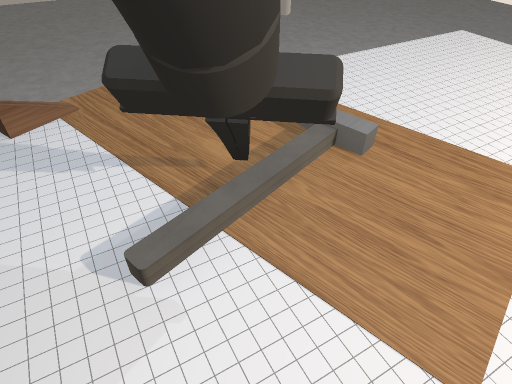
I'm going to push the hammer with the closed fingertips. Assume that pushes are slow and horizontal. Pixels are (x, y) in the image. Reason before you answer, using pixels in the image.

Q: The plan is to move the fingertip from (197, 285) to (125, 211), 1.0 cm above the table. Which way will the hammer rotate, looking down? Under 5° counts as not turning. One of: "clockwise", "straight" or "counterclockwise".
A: Center of mass: (327, 133)
Looking along the push, its line passes 21.0 cm left of the center of mass.
Pushing on the left turns it clockwise.
Answer: clockwise
